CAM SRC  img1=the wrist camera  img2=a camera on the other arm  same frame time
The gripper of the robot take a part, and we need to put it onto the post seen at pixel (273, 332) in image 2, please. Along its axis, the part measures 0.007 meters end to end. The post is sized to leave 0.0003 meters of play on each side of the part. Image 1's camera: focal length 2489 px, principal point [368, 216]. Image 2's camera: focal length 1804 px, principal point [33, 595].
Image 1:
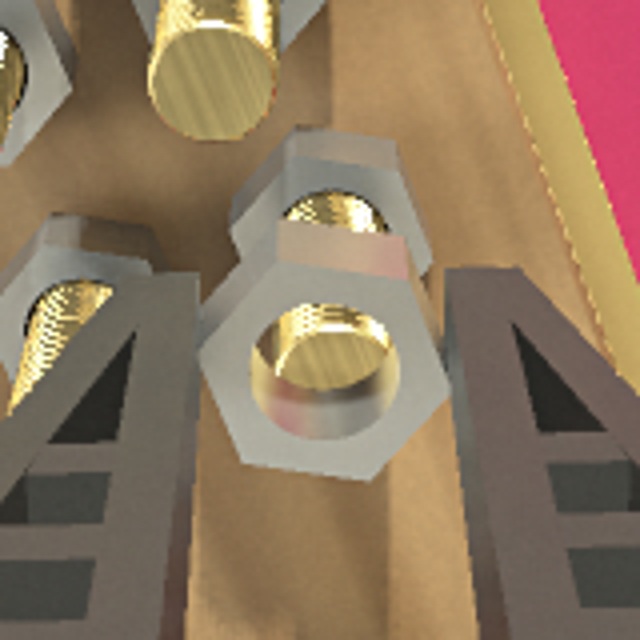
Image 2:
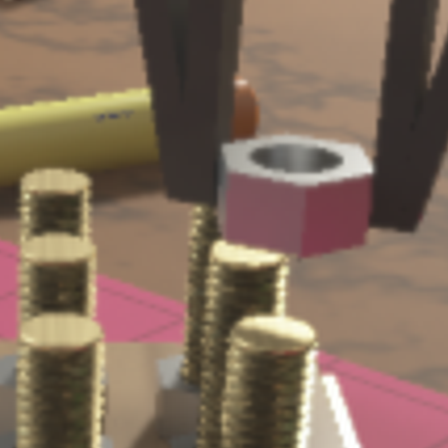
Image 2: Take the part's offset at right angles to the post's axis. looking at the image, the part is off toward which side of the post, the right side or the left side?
the right side
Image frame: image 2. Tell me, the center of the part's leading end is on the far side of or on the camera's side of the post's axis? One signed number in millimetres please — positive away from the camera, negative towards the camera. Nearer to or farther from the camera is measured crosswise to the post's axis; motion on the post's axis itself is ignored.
7.1
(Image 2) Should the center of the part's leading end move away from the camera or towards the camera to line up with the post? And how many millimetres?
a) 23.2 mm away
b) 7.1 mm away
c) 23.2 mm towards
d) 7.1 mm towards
d
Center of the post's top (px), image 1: [336, 382]
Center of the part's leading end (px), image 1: [323, 324]
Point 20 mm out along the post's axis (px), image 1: [341, 536]
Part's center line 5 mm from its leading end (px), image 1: [324, 359]
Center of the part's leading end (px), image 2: [289, 231]
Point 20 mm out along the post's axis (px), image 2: [293, 110]
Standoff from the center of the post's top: 7.0 mm
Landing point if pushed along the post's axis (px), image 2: [282, 304]
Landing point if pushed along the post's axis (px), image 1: [322, 278]
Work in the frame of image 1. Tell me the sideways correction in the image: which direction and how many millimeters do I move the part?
Right, 0.7 mm
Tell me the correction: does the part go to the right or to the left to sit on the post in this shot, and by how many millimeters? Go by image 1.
To the right, 0.7 millimeters
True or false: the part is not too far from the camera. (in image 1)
True
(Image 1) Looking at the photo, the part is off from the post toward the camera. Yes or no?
Yes
